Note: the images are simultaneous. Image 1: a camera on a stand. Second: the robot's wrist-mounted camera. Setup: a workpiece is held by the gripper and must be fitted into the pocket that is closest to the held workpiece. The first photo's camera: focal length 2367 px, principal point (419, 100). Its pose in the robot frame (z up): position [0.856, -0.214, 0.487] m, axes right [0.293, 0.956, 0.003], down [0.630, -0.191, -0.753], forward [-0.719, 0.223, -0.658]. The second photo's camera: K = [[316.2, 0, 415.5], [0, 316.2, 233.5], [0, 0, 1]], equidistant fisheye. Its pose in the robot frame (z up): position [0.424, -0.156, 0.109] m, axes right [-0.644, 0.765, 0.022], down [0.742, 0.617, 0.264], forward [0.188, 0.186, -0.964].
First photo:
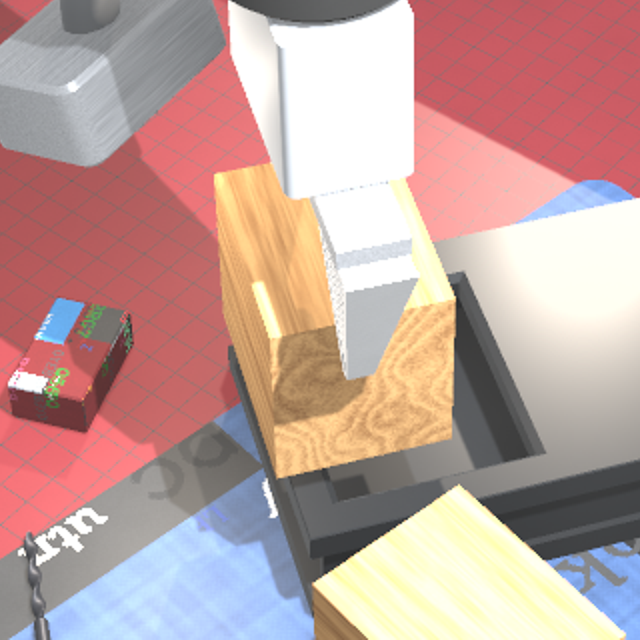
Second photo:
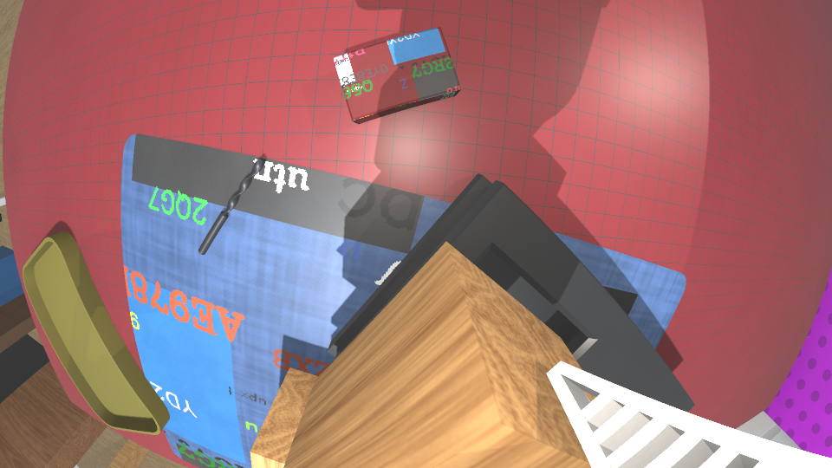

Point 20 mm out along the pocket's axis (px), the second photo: (490, 416)
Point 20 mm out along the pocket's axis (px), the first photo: (401, 328)
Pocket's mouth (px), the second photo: (477, 371)
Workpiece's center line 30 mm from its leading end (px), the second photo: (444, 455)
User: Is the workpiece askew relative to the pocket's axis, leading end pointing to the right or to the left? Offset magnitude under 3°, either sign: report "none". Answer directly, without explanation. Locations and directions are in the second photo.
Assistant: none
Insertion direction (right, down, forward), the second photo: [-0.02, -0.26, 0.96]
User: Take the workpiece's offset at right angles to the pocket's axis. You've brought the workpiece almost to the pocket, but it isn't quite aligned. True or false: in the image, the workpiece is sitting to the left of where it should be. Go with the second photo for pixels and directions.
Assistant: True
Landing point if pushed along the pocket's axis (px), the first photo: (335, 399)
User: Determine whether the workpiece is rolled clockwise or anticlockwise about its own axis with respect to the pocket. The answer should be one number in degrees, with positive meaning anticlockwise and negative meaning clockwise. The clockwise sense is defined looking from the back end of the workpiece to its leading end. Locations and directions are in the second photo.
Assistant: 0
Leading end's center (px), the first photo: (334, 374)
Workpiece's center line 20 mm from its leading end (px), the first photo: (333, 321)
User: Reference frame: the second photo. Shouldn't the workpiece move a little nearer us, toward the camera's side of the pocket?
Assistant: No
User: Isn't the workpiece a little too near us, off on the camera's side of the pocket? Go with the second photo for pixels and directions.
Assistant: Yes
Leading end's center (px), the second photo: (436, 365)
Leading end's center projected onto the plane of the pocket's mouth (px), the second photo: (434, 346)
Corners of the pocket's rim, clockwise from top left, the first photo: (274, 317), (459, 277), (536, 449), (338, 496)
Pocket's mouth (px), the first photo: (401, 381)
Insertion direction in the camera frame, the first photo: [0.00, 0.75, 0.66]
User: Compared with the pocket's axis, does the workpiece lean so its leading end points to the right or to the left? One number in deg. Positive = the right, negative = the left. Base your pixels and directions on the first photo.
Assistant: 0
